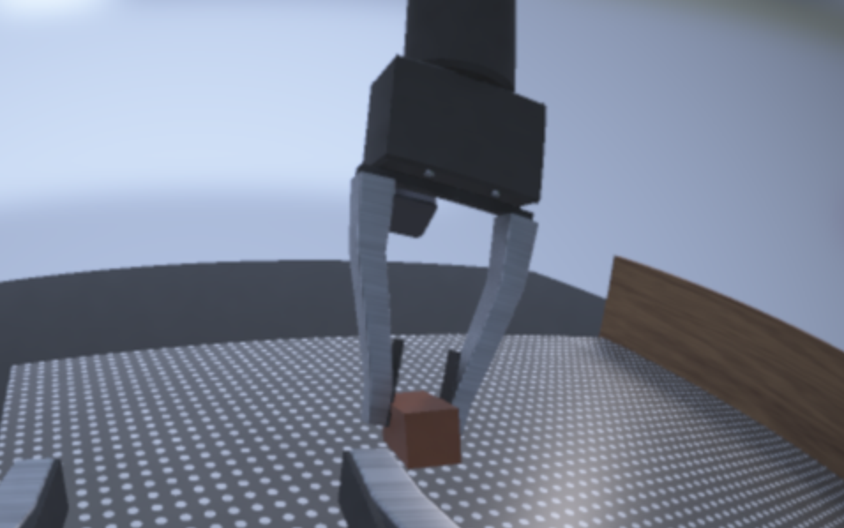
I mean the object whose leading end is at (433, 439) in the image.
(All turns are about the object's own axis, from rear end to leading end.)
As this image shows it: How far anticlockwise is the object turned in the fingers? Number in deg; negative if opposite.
16
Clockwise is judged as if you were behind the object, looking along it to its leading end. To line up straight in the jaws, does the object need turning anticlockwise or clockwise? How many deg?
16° anticlockwise
